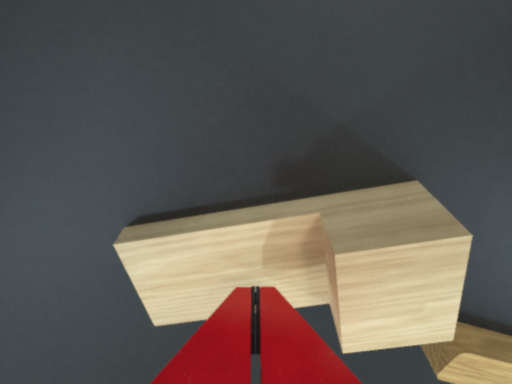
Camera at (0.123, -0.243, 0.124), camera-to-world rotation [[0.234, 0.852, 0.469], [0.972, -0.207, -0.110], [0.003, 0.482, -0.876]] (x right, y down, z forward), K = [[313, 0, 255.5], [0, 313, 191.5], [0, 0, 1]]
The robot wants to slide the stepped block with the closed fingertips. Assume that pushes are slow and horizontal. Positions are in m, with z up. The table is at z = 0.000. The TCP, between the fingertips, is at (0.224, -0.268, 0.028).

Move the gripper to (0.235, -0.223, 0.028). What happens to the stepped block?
It slides along with almost no turn.
